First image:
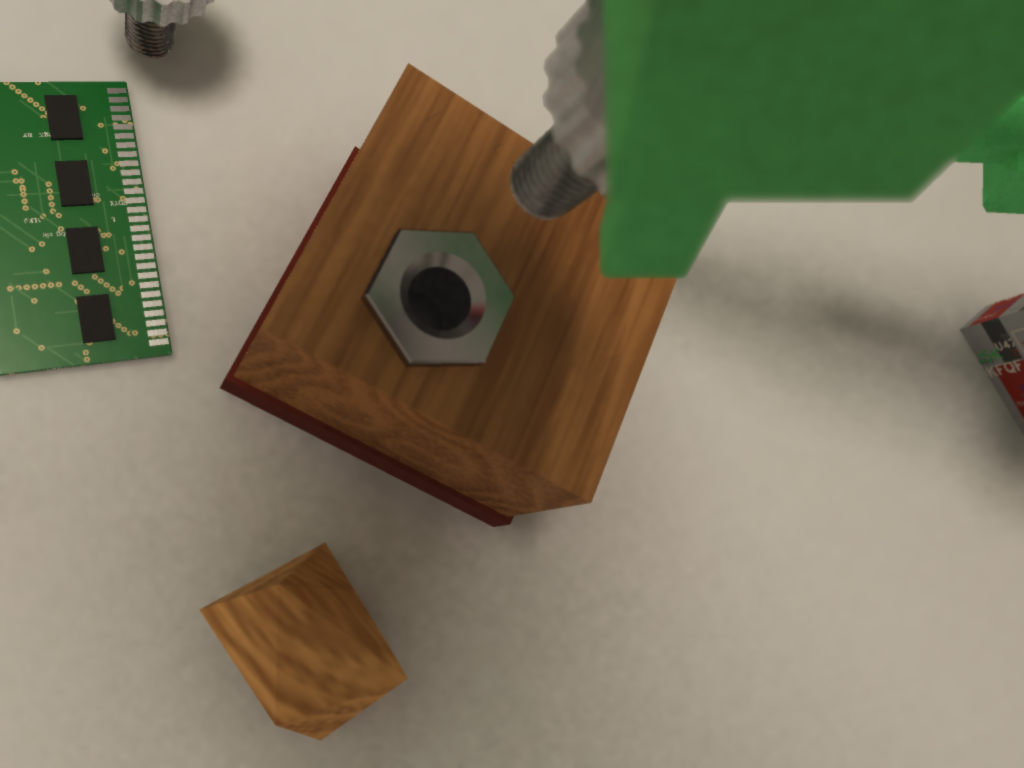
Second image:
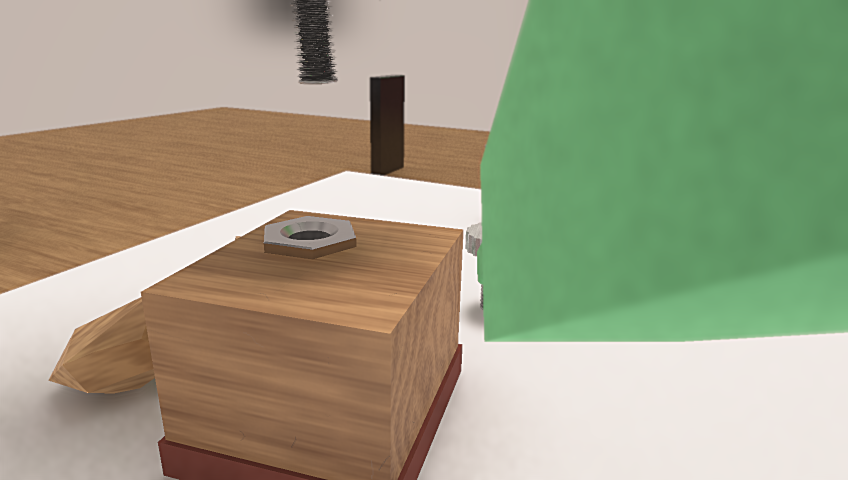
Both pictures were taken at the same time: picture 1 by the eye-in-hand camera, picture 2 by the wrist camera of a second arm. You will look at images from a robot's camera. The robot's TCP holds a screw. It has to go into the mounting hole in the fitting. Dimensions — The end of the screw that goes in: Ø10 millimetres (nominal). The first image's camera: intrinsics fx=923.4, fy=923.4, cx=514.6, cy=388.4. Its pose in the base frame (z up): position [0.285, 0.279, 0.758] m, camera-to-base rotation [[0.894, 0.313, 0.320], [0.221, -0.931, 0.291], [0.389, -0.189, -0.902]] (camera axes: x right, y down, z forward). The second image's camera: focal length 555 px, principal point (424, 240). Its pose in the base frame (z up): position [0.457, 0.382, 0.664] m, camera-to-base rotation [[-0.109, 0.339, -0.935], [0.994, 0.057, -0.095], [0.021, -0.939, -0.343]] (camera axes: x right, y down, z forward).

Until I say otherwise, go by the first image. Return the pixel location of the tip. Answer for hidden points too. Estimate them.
(541, 185)
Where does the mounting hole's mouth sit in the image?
(443, 295)
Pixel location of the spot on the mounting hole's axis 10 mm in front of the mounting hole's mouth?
(463, 277)
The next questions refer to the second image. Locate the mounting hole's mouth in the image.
(309, 230)
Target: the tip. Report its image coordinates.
(318, 82)
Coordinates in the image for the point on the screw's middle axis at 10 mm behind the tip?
(314, 39)
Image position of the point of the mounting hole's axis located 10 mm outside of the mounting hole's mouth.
(307, 194)
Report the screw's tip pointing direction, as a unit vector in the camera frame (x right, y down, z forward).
[0.02, 0.93, 0.36]
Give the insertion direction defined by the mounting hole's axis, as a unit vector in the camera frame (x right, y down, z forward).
[-0.02, 0.94, 0.34]
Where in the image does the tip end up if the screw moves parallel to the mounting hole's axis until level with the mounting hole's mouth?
(324, 231)
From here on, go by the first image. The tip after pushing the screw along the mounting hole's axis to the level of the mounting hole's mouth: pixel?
(448, 273)
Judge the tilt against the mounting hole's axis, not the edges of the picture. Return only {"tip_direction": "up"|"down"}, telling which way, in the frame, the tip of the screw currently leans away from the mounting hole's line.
{"tip_direction": "up"}
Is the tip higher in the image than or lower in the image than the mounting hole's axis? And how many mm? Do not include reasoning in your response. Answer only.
4.1 mm higher
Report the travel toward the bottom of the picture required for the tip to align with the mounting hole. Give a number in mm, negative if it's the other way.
4.1
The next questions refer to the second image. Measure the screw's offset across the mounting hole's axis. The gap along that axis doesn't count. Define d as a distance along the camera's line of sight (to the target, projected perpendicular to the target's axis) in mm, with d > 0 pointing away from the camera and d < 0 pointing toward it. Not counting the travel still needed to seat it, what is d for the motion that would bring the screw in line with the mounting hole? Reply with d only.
1.0
